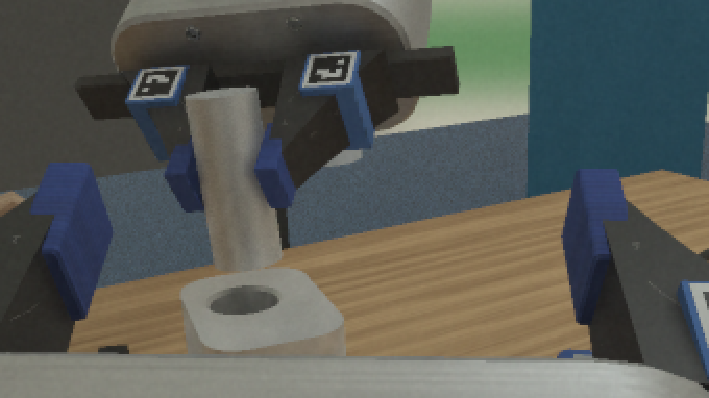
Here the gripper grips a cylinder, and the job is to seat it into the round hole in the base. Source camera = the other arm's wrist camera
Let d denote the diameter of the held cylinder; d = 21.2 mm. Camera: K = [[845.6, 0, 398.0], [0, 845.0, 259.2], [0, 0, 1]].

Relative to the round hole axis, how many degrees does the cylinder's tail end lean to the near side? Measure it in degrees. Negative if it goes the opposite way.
-2
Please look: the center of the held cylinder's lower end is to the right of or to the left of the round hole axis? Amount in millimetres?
Right, 3 mm
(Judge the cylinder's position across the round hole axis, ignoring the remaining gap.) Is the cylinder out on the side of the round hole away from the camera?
Yes
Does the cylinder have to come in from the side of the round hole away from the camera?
Yes
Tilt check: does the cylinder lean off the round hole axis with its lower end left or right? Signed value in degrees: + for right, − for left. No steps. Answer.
4
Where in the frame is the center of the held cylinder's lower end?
x=248, y=260
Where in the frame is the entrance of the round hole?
x=244, y=299
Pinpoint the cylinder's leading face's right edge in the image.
x=282, y=255
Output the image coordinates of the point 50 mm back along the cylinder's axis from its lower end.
x=222, y=100
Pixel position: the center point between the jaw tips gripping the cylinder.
x=228, y=191
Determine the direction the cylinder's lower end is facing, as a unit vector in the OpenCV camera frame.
[0.10, 0.94, 0.32]
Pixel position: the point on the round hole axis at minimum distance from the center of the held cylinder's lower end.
x=240, y=264
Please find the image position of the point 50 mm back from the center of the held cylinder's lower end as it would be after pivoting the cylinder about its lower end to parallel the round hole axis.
x=233, y=99
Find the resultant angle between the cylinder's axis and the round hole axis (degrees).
4°
